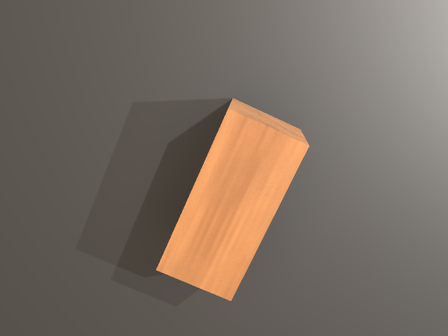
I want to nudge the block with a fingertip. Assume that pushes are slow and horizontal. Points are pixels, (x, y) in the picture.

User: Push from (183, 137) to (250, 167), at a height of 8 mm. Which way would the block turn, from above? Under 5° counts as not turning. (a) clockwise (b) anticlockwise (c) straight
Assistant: a
